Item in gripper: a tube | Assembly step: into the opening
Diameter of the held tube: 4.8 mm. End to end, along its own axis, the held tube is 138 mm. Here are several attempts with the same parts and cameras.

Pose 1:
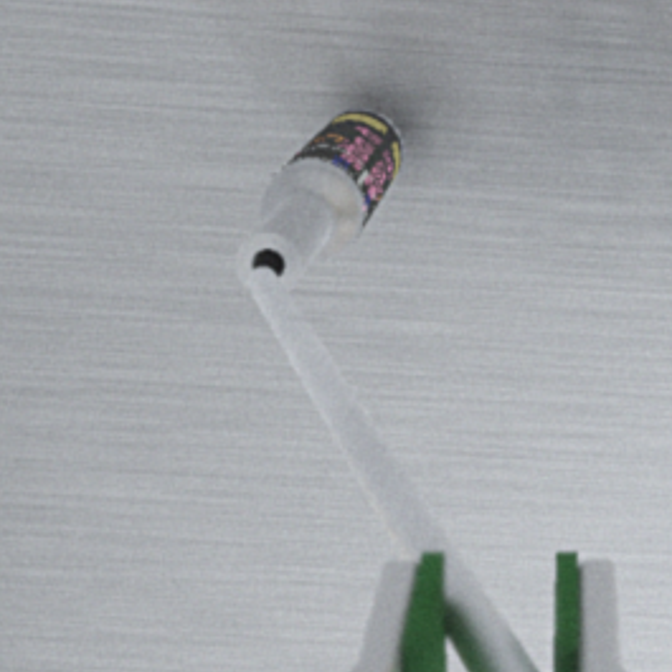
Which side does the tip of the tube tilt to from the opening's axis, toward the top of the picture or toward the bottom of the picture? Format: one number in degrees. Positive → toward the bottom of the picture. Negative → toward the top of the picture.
0
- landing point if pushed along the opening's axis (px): [270, 271]

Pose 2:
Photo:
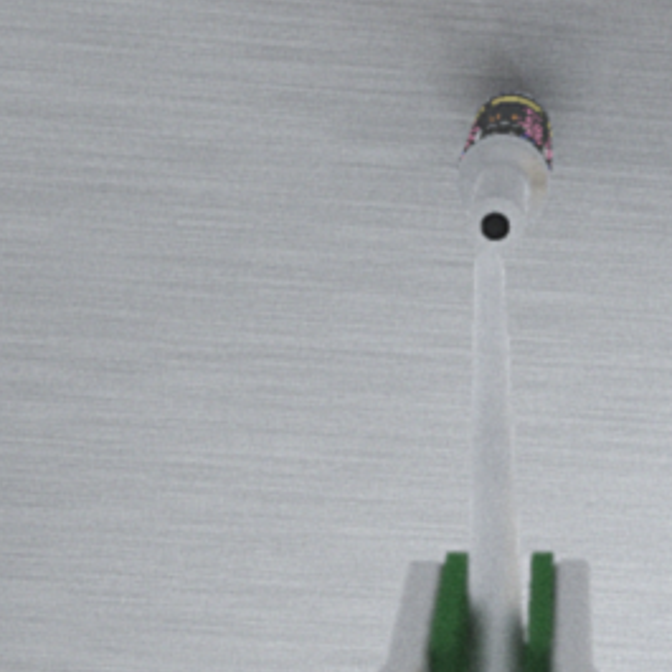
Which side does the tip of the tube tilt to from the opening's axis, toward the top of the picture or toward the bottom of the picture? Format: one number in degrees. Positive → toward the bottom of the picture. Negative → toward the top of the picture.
0
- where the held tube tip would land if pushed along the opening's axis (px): [494, 232]
